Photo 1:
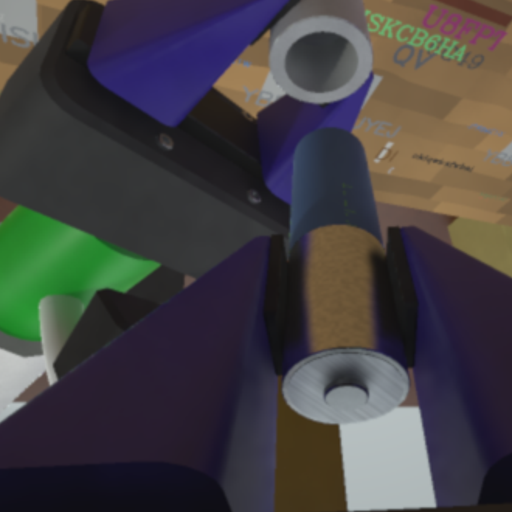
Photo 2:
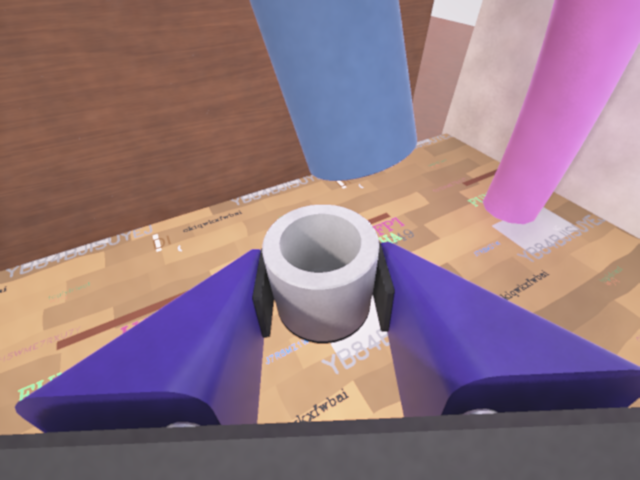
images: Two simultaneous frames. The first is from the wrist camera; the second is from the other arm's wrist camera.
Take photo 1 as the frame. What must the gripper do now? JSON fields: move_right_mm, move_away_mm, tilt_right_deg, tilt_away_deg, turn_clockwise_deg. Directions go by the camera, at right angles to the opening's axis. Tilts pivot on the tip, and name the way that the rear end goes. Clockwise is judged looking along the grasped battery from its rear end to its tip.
{"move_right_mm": 0.0, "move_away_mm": -9.6, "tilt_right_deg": 1, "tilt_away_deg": 18, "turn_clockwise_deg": 0}
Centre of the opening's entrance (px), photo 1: [321, 64]
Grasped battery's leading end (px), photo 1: [329, 159]
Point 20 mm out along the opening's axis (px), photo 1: [325, 114]
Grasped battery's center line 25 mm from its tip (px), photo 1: [333, 218]
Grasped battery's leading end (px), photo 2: [361, 155]
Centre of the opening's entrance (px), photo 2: [320, 240]
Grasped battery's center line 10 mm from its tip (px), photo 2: [346, 94]
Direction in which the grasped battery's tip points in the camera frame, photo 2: [0.31, 0.78, 0.55]
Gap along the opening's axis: 25.9 mm
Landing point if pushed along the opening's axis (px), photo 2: [355, 255]
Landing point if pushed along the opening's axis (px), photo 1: [323, 91]
